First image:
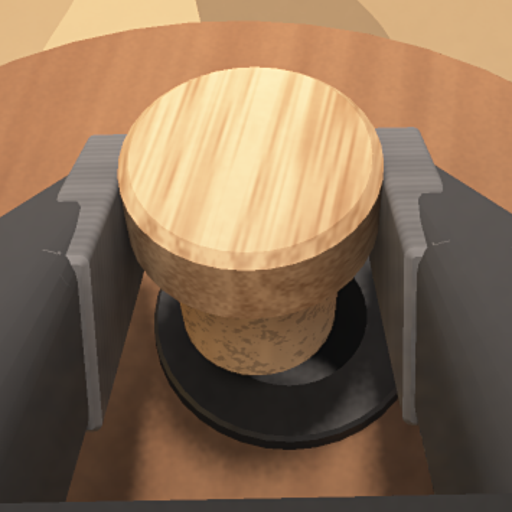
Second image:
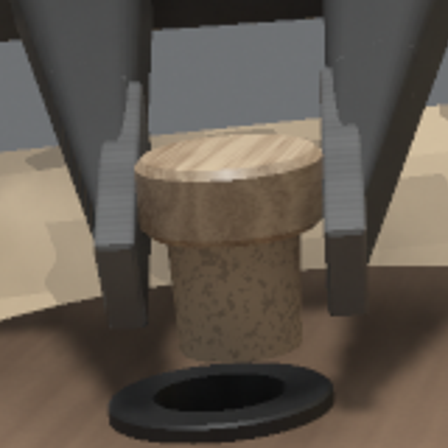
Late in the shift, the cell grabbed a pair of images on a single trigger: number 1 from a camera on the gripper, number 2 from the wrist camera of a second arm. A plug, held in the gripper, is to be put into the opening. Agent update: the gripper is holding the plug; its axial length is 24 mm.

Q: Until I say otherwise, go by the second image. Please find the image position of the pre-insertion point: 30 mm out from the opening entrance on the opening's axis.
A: [197, 145]
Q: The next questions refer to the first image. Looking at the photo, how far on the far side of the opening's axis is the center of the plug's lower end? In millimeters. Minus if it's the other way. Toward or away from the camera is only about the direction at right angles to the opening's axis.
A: -2
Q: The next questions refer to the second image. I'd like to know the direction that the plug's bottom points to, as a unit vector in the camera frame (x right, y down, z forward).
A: [0.08, 0.89, 0.45]
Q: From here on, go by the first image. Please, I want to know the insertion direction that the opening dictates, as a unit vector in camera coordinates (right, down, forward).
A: [0.01, 0.66, 0.75]
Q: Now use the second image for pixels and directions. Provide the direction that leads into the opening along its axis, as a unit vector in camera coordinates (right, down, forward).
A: [0.09, 0.91, 0.41]
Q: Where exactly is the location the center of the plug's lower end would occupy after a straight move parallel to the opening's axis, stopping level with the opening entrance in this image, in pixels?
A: [244, 385]
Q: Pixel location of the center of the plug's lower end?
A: [240, 344]
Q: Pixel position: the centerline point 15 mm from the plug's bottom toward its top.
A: [232, 224]
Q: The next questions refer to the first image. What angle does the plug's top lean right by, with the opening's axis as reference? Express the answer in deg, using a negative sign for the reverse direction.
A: -1.0
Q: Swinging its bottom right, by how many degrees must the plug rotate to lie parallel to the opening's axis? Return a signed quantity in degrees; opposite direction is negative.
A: -1.0
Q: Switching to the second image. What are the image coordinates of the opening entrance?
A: [219, 392]
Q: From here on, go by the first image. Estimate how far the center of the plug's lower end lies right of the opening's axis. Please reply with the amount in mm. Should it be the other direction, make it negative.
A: -3
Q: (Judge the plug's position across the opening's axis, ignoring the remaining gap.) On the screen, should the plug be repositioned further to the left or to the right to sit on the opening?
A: It should be repositioned further to the right.
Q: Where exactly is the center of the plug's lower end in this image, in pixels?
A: [258, 307]
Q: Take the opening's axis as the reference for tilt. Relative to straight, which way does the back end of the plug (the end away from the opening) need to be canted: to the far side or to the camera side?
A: Camera side
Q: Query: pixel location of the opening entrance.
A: [287, 311]
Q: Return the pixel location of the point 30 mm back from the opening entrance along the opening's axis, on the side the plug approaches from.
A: [289, 128]
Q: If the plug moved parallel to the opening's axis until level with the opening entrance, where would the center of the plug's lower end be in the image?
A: [259, 332]
